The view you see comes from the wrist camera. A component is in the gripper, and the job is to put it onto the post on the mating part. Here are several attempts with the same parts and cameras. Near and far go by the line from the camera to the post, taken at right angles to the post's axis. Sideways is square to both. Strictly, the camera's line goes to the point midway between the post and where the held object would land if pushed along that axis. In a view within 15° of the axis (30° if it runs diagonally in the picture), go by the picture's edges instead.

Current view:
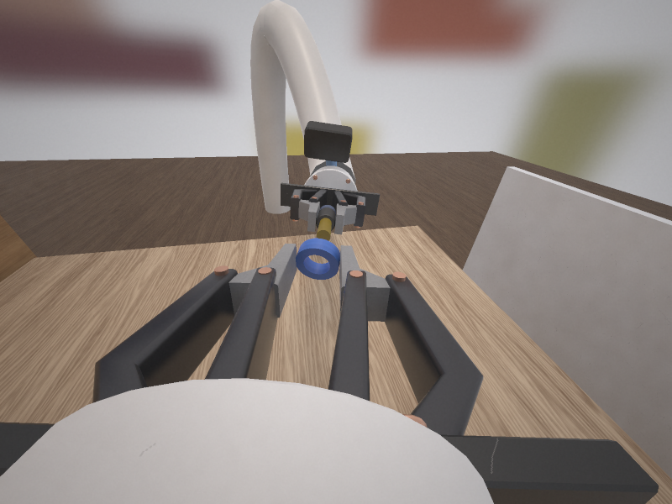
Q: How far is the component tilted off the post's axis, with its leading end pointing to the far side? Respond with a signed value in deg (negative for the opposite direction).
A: -19
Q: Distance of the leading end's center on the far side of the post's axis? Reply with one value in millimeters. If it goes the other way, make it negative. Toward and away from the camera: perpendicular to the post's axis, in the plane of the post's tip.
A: -0.1

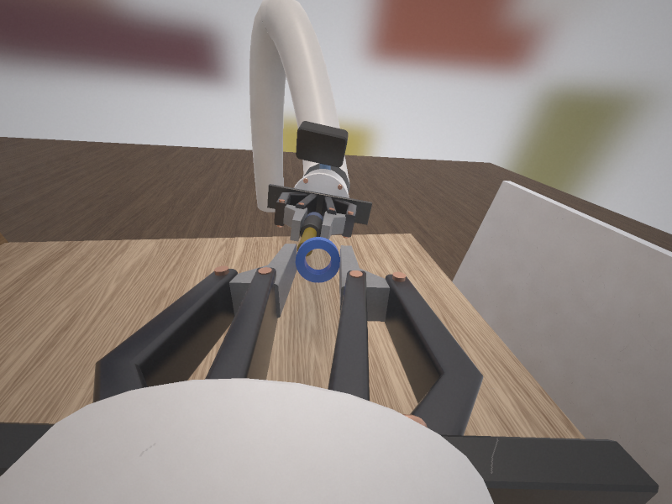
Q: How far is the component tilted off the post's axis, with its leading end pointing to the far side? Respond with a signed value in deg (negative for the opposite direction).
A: 10
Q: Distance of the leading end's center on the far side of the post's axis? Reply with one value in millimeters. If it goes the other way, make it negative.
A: -3.5

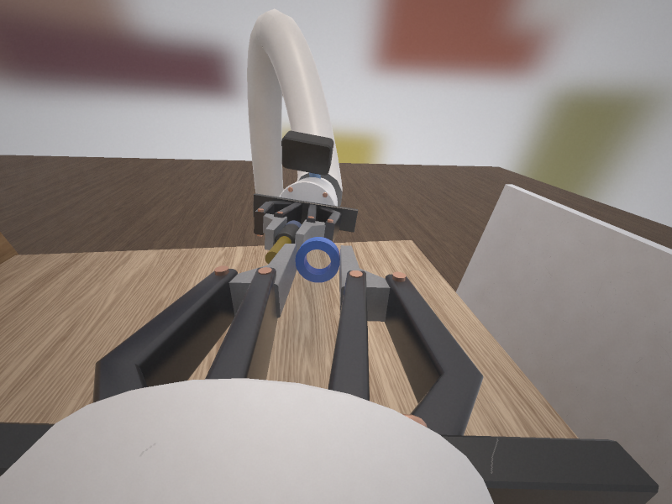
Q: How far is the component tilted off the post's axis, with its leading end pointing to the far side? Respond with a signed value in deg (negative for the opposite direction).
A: 3
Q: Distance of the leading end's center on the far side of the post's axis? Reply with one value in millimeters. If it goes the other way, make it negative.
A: -16.9

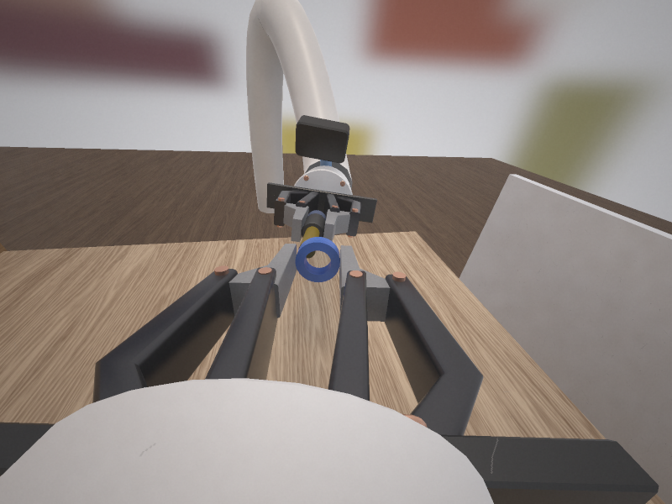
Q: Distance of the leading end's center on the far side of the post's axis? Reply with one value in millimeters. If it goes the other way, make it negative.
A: 0.8

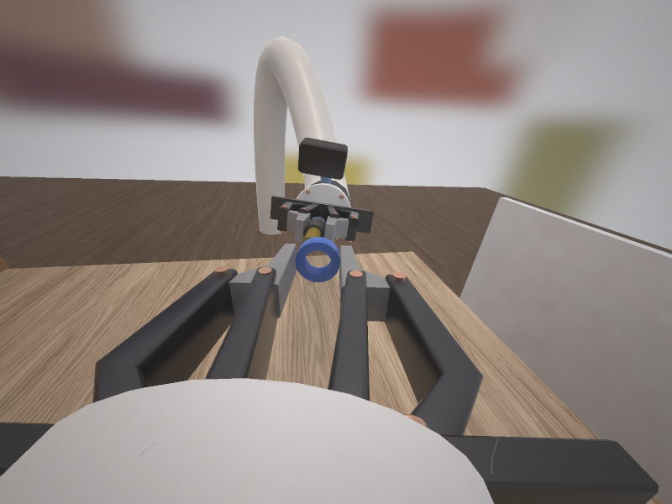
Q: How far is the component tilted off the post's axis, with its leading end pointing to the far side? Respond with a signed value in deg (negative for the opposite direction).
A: -6
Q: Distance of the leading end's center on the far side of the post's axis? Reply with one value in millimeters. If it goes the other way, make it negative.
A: 0.8

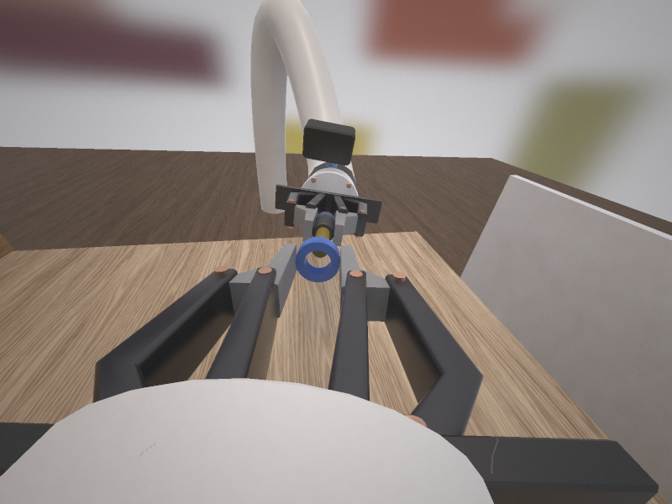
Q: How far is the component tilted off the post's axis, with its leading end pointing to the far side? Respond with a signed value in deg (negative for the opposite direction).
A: 0
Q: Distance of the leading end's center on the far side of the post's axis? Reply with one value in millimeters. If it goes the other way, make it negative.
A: 0.0

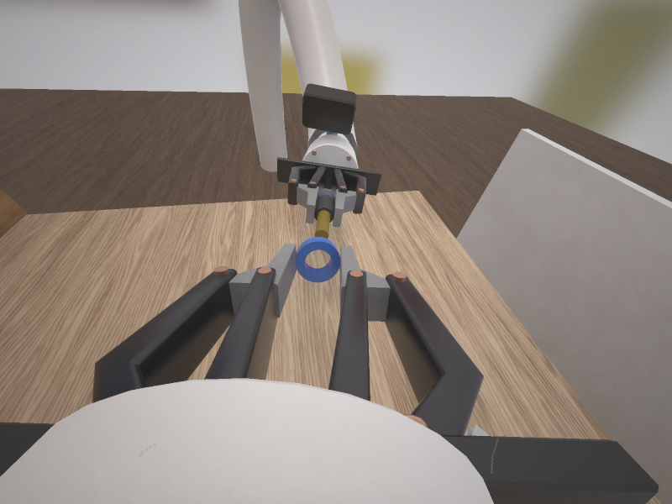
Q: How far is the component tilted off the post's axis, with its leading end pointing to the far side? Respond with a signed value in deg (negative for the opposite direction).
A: 16
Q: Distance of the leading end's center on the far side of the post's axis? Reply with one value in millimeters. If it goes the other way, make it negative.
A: -4.3
